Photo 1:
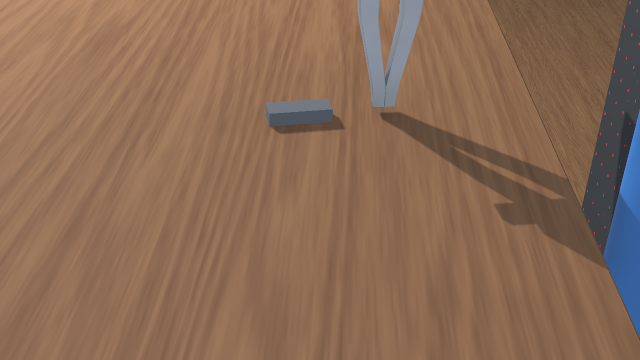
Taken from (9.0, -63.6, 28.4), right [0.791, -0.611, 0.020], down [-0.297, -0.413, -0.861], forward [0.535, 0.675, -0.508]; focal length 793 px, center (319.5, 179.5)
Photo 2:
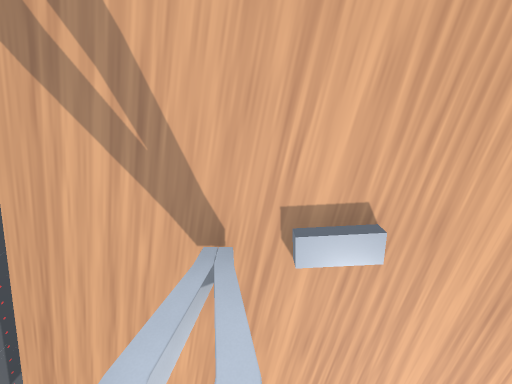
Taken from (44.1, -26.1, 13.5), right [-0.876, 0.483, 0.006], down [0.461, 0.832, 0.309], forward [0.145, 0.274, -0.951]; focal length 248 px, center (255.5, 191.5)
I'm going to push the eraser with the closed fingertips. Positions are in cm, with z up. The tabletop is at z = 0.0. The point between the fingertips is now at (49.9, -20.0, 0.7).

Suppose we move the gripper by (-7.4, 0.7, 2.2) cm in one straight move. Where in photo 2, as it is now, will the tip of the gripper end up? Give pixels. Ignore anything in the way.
(353, 227)

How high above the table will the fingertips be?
2.9 cm

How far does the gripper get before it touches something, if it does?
All the way
